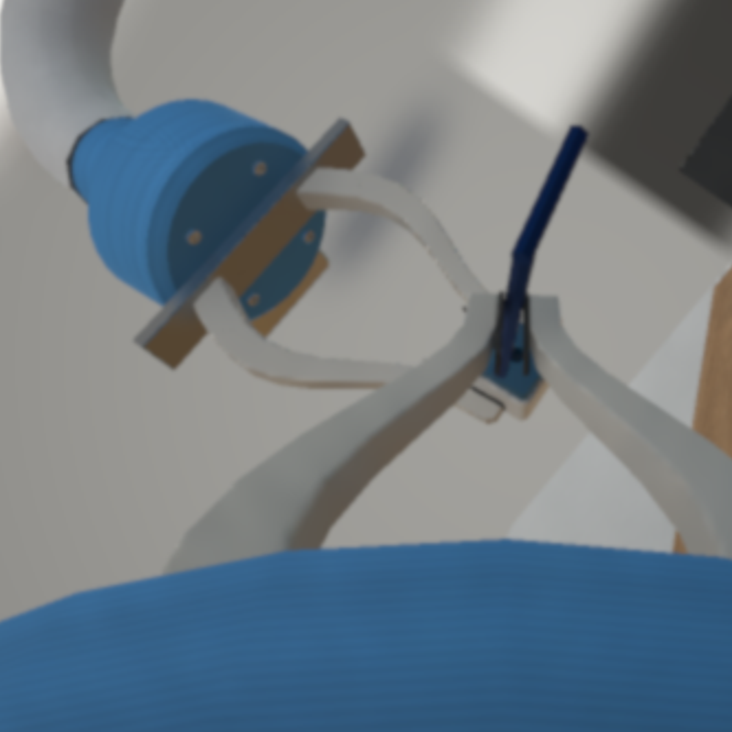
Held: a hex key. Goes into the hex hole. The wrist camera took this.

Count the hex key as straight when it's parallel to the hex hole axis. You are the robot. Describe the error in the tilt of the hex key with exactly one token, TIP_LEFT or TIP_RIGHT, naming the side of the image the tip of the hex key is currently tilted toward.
TIP_LEFT
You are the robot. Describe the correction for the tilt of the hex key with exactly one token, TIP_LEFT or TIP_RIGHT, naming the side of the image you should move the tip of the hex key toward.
TIP_RIGHT
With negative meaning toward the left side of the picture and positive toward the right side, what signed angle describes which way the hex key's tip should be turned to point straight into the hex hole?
+4°
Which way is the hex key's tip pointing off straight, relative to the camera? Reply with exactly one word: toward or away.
away
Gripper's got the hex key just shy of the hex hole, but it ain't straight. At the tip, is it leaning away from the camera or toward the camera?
Away
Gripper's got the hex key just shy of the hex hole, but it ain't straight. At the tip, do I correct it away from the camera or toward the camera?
Toward
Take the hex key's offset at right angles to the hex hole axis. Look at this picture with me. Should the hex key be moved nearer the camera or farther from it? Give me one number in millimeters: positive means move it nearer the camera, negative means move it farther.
-9.0 mm
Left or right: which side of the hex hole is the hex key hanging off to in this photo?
left
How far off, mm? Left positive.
4.6 mm
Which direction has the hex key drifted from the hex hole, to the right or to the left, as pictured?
It has drifted to the left.
